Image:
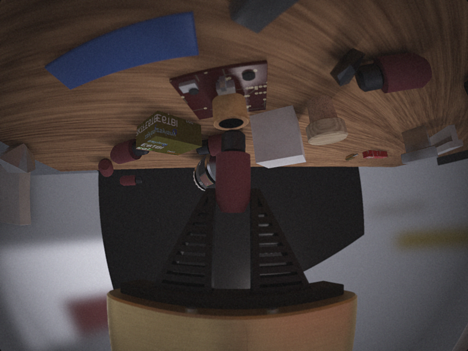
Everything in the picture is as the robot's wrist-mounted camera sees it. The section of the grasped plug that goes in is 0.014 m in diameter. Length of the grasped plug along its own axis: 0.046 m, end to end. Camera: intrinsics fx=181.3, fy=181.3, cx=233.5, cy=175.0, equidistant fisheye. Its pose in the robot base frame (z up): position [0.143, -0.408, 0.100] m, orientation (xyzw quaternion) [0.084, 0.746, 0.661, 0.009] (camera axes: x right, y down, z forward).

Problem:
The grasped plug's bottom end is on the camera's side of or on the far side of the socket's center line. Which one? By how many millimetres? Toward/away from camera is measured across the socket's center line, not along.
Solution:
2.8 mm to the far side
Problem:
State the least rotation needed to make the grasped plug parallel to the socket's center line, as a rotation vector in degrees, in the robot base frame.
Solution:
[-1, -6, 0]
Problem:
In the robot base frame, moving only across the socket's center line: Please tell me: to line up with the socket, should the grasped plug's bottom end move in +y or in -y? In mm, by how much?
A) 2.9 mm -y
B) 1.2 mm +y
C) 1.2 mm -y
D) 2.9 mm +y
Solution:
A
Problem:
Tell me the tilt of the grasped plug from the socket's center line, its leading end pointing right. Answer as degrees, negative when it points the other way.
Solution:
6
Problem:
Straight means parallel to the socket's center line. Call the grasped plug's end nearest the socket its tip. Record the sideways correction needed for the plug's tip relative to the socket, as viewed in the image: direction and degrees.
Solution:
Left, 6°
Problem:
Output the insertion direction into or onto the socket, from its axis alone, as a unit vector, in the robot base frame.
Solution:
[0.00, 0.00, -1.00]
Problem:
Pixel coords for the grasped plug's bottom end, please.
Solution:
[233, 132]
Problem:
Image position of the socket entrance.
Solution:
[231, 123]
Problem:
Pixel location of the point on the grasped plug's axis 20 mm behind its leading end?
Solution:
[233, 165]
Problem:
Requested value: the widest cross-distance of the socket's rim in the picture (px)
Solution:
25
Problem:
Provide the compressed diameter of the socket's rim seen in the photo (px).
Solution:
10
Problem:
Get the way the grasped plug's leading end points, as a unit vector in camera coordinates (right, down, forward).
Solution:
[0.01, -0.99, 0.13]
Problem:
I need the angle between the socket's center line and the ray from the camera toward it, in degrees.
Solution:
66
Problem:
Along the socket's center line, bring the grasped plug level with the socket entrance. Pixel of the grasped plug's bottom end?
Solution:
[232, 125]
